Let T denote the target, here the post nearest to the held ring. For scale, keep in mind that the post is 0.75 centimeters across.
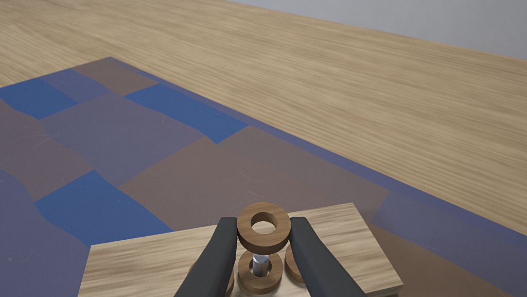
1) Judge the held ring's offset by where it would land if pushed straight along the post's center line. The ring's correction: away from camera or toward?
Away from the camera.
